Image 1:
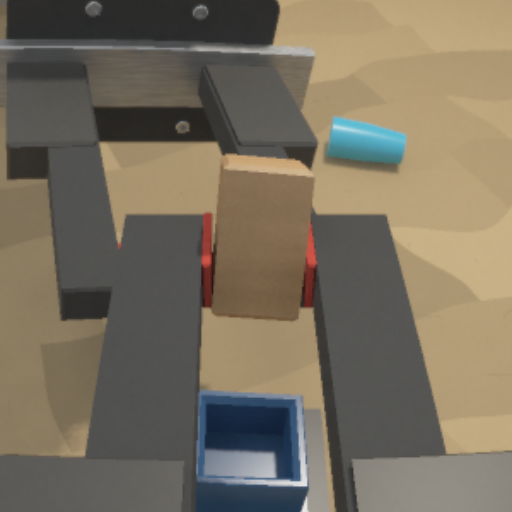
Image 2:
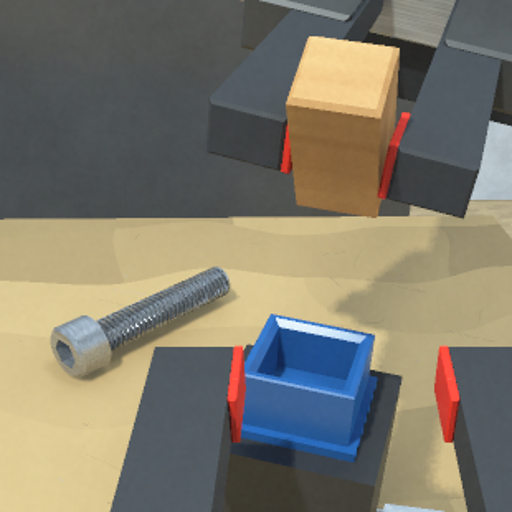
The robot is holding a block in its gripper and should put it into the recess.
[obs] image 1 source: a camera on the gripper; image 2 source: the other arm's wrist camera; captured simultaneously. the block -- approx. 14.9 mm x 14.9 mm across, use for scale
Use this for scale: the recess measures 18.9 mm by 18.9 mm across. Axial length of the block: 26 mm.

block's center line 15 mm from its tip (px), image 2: (344, 123)
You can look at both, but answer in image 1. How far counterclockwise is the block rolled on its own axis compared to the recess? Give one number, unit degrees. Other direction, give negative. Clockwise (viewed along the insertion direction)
0.0
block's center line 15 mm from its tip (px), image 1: (260, 224)
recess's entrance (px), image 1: (249, 436)
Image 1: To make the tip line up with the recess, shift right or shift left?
right
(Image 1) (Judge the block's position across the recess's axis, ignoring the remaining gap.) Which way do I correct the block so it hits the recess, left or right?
right
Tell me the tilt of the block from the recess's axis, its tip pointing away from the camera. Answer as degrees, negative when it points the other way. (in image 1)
-27.9
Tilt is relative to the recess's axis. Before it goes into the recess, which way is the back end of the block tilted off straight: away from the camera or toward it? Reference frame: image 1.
The back end is tilted 27.9° away from the camera.
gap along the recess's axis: 40.0 mm
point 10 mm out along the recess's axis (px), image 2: (313, 313)
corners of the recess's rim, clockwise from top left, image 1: (206, 399), (290, 404), (294, 475), (204, 471)
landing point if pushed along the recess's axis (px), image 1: (232, 433)
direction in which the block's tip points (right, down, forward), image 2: [0.05, 0.41, 0.91]
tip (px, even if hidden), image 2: (345, 182)
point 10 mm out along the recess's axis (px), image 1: (254, 409)
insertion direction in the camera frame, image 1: [-0.08, 0.73, 0.68]
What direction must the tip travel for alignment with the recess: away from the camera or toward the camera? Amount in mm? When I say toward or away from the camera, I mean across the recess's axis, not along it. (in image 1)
0.1 mm toward
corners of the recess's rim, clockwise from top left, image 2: (279, 321), (360, 338), (343, 386), (255, 368)
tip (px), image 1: (251, 306)
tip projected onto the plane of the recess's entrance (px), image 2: (325, 357)
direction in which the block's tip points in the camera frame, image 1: [-0.09, 0.96, 0.25]
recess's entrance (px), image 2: (310, 352)
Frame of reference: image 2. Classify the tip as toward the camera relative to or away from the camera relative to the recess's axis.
toward
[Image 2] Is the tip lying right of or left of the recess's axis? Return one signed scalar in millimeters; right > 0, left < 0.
3.5
